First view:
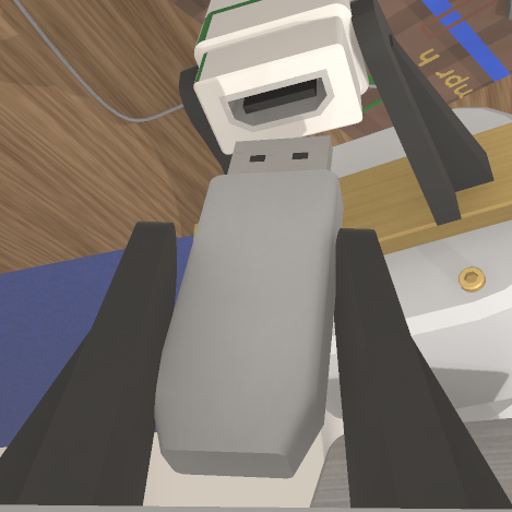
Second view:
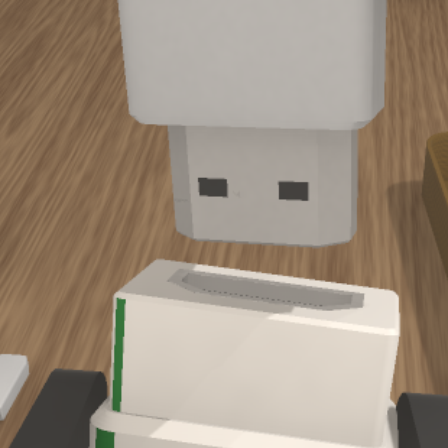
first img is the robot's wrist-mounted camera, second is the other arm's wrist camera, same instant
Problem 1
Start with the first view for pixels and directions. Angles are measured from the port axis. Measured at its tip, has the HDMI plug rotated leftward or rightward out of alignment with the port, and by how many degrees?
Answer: Rightward, 4°
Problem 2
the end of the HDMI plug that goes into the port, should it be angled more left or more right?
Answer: left
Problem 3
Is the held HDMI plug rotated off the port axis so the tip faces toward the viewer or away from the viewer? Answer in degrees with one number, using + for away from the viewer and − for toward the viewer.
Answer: -8
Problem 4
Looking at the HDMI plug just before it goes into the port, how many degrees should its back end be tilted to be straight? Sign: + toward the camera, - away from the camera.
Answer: +8°
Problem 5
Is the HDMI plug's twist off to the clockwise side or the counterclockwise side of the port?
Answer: clockwise
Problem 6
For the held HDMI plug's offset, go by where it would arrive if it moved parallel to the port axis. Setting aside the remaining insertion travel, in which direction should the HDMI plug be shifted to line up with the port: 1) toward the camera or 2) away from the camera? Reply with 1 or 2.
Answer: 1
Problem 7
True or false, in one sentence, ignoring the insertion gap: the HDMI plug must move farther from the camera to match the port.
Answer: False, it must not move farther from the camera.
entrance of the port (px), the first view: [279, 104]
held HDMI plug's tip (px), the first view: [285, 149]
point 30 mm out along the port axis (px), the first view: [266, 235]
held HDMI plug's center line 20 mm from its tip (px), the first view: [266, 253]
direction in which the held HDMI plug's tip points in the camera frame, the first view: [0.11, -0.74, 0.66]
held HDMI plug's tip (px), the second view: [263, 236]
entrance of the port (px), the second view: [266, 291]
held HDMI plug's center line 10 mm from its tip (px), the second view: [258, 103]
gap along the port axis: 5.5 mm
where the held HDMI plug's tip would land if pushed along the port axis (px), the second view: [256, 304]
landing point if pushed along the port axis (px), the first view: [287, 129]
